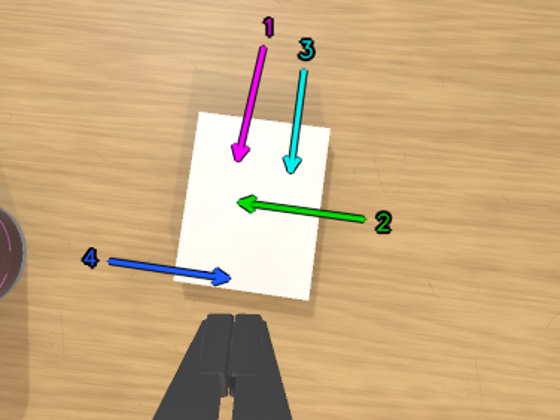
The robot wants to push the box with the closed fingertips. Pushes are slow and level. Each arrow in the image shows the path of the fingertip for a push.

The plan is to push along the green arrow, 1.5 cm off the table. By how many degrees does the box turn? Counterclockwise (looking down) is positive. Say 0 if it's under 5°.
0
